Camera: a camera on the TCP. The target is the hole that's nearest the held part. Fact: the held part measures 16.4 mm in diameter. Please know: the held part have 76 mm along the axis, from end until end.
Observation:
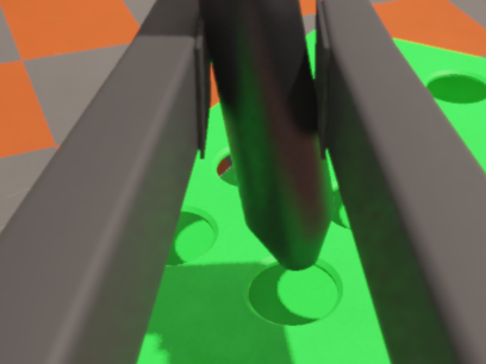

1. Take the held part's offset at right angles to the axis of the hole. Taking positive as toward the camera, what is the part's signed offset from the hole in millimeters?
+2.2 mm
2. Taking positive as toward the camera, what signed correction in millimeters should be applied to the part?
-2.2 mm
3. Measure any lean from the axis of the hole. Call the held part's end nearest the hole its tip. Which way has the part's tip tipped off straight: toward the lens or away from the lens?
Toward the lens, by 3°.
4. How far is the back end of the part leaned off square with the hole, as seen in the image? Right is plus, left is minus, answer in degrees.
-7°
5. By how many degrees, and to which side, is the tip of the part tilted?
7° to the right
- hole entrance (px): (292, 287)
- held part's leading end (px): (298, 257)
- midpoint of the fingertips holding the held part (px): (262, 49)
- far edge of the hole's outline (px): (291, 255)
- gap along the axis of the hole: 8.7 mm
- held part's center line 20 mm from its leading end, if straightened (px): (294, 162)
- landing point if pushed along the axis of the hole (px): (300, 295)
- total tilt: 8 degrees
